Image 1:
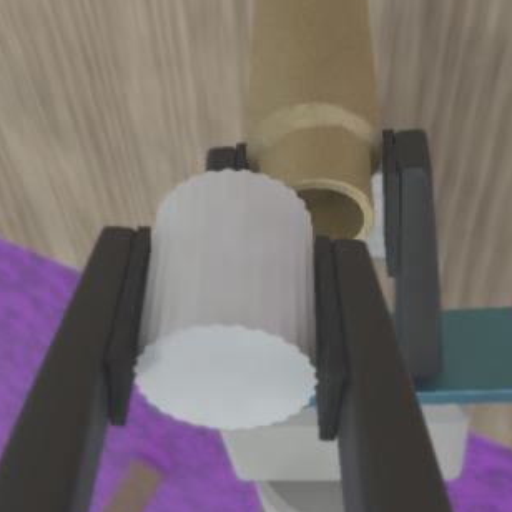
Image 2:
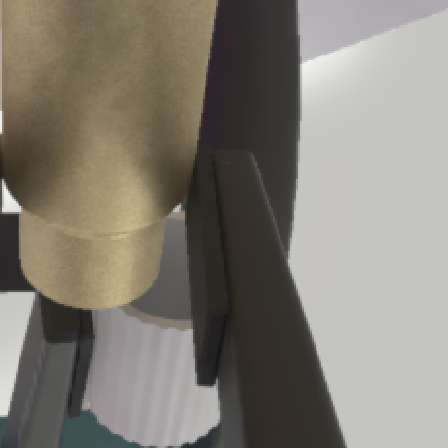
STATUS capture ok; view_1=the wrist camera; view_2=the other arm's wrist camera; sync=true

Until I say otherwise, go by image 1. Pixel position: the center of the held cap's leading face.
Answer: (233, 228)

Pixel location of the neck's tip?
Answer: (316, 221)

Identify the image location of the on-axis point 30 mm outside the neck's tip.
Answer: (320, 372)

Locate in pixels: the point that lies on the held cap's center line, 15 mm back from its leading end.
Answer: (229, 299)

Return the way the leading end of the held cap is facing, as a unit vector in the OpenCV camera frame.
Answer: [0.08, -0.73, 0.67]

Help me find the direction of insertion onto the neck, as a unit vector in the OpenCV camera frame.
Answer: [0.08, -0.77, 0.63]

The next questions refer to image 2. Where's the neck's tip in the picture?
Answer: (89, 260)

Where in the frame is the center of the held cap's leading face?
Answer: (174, 266)

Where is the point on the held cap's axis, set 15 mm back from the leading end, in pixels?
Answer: (163, 329)

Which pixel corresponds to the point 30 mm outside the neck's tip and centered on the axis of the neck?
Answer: (81, 396)

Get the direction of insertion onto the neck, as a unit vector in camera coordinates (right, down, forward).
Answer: [0.01, -0.79, -0.61]

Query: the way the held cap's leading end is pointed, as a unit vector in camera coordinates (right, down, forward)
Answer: [0.02, -0.75, -0.66]

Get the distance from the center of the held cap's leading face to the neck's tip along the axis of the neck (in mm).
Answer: 7

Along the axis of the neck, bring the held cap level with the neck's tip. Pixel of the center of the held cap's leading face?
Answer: (178, 232)

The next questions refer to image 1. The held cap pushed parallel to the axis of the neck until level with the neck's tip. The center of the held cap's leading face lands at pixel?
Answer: (235, 197)

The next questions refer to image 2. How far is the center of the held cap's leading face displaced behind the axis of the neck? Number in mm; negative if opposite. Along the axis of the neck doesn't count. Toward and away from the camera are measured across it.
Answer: 8

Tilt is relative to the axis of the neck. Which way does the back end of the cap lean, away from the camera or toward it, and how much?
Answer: Away from the camera, 3 degrees.

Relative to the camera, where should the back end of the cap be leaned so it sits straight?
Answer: Toward the camera
